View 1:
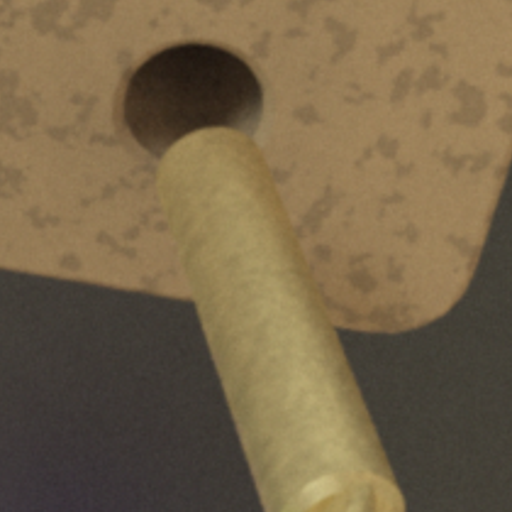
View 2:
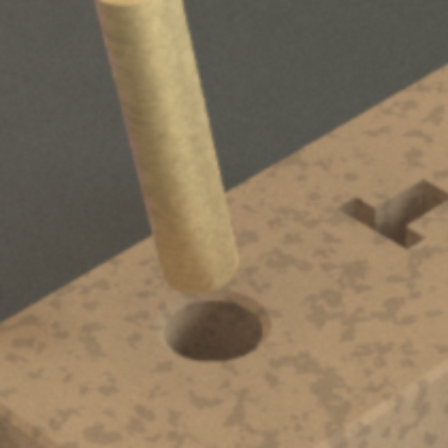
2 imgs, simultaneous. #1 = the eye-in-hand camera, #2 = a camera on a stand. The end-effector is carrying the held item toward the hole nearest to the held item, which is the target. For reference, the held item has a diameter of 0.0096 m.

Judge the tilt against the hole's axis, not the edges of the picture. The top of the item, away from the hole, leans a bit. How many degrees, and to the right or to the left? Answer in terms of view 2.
8° to the left

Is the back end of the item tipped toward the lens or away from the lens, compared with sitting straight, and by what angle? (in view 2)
Toward the lens, 6°

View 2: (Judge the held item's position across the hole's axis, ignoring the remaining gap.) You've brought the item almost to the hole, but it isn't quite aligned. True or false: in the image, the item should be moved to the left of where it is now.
False

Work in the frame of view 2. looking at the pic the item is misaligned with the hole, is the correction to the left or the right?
to the right

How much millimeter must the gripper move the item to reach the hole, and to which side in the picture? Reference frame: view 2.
1.2 mm to the right
